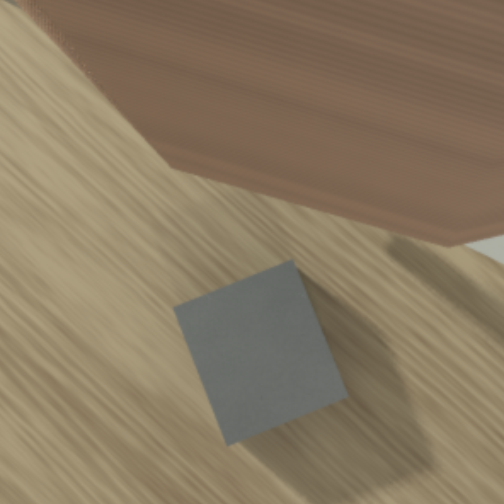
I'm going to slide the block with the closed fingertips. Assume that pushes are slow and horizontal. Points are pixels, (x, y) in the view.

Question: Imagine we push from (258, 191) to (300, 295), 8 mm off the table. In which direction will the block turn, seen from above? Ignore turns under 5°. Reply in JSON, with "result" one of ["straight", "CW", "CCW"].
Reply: {"result": "CW"}
